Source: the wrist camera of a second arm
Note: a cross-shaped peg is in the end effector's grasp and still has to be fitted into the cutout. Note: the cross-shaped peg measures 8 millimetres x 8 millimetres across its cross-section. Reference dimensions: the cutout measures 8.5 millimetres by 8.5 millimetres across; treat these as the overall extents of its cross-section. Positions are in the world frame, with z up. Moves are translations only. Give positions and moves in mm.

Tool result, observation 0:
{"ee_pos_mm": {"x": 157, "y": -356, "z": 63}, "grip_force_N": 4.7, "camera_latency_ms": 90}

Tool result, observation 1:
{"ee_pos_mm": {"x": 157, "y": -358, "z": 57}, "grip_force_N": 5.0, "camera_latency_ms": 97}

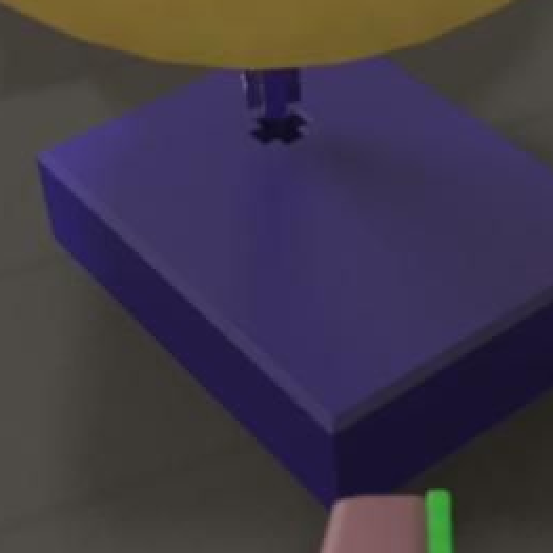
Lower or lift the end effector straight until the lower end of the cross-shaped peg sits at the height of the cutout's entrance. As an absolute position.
{"x": 157, "y": -358, "z": 51}

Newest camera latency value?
97 ms

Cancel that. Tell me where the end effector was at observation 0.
{"x": 157, "y": -356, "z": 63}

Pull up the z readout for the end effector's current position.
57
